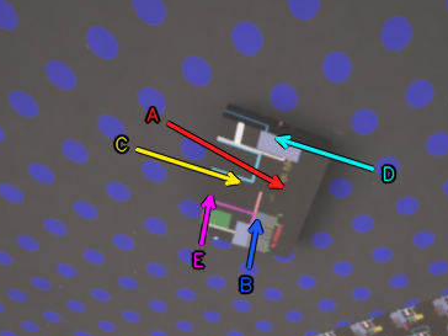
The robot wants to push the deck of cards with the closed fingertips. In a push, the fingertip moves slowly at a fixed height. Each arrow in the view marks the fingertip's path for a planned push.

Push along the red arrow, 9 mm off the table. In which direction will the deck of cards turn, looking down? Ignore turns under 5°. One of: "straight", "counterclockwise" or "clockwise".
clockwise
